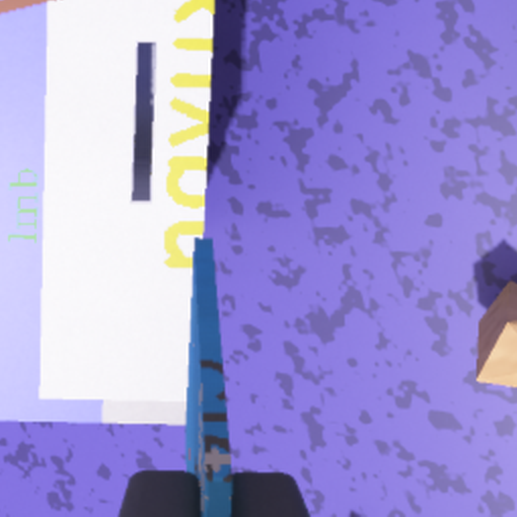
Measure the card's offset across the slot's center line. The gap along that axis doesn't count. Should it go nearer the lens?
Yes
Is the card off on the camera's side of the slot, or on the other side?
the other side
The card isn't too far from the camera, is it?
Yes, it is.
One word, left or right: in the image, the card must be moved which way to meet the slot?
left
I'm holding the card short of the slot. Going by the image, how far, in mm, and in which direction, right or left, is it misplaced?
6.5 mm, right
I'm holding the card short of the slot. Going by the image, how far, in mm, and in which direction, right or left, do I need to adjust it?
6.5 mm, left
